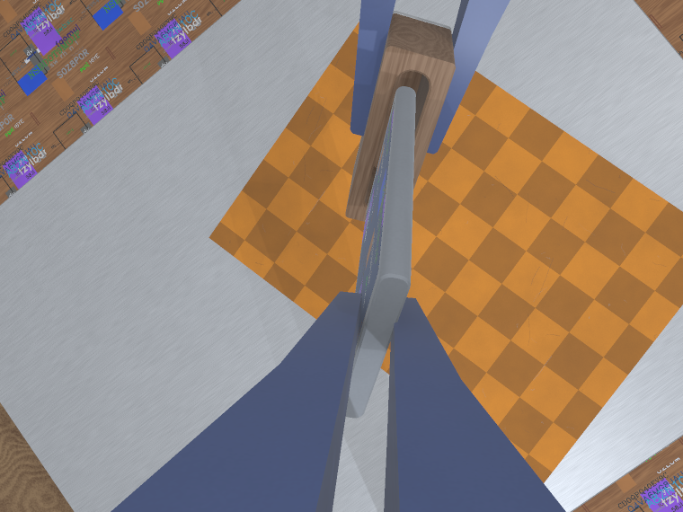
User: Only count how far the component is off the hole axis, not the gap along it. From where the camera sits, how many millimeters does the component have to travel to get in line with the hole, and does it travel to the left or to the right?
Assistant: 2.0 mm, to the right
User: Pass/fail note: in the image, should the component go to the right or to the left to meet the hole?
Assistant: To the right
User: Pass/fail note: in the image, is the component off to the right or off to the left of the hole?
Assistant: Off to the left
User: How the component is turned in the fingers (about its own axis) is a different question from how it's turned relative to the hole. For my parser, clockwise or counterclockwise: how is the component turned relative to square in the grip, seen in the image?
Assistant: clockwise
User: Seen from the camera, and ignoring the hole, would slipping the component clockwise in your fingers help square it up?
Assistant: No
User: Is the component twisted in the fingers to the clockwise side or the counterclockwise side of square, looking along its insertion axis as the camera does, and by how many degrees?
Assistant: the clockwise side, 8 degrees
